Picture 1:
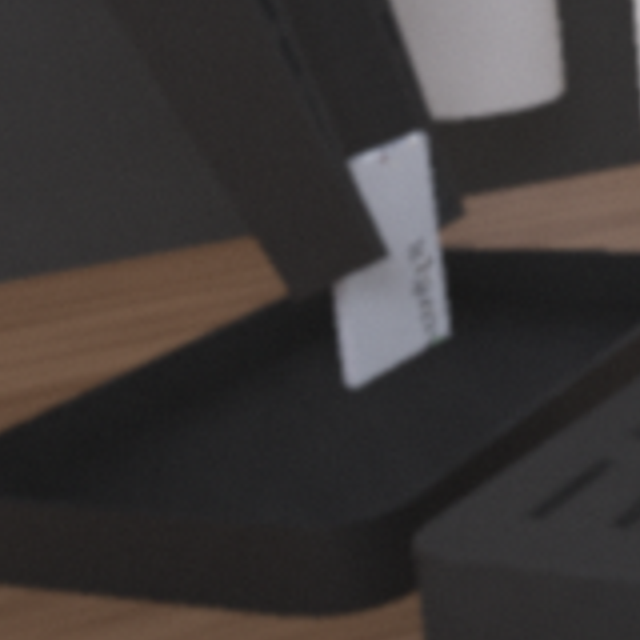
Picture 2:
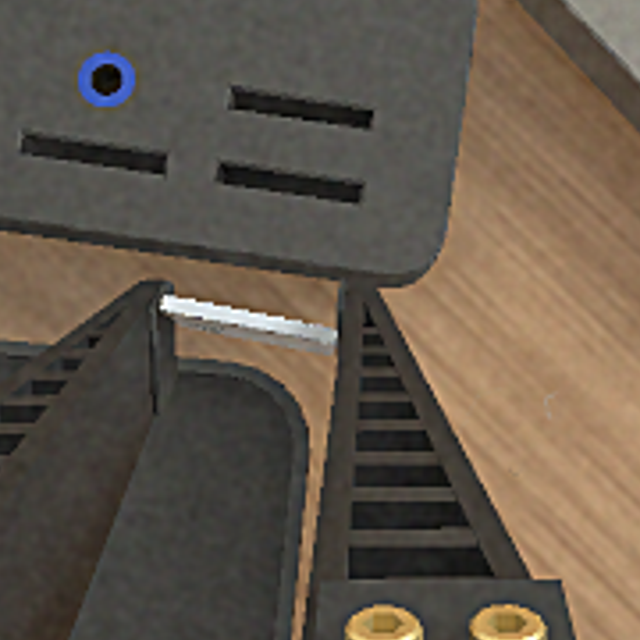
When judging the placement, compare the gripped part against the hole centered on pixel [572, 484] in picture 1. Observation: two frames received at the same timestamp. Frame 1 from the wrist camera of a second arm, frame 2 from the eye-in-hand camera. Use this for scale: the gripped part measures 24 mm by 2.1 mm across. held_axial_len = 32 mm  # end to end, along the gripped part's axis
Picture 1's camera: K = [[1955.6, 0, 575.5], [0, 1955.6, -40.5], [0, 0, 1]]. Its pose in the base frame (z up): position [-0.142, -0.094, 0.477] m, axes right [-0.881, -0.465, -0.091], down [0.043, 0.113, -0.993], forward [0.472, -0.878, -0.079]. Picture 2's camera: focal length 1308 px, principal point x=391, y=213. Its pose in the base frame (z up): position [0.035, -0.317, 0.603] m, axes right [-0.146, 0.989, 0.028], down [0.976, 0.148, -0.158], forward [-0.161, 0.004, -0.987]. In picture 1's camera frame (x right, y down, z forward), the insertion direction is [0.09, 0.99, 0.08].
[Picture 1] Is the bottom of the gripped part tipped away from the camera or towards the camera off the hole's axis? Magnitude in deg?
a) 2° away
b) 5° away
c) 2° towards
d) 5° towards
a
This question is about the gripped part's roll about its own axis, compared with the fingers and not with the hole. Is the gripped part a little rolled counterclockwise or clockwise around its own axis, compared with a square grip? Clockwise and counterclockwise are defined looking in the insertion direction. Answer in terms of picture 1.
clockwise
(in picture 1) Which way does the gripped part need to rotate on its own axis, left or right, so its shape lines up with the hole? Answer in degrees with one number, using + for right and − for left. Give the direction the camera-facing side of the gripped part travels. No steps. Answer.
2
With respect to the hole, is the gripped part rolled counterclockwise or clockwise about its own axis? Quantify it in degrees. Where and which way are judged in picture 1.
clockwise, 2°
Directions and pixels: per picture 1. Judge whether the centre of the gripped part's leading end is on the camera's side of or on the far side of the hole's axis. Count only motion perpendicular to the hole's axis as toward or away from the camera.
far side
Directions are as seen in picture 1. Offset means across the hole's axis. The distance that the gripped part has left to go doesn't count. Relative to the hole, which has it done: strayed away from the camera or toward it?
away
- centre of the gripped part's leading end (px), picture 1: x=399, y=359
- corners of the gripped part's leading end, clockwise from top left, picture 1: x=346, y=385, x=438, y=333, x=449, y=334, x=358, y=386
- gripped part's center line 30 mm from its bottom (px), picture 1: x=375, y=165
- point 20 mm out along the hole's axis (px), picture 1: x=559, y=350
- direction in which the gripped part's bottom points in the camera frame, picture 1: [0.11, 0.99, 0.12]
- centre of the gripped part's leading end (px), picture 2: x=257, y=334
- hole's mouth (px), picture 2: x=288, y=183
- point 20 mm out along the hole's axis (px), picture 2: x=282, y=160
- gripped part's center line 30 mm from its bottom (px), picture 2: x=250, y=321
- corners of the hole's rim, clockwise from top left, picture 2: x=217, y=162, x=362, y=184, x=359, y=203, x=214, y=182
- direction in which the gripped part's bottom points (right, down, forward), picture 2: [-0.07, 0.15, 0.99]
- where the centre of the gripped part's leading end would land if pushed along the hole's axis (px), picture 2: x=265, y=341
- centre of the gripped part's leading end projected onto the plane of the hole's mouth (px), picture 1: x=410, y=470
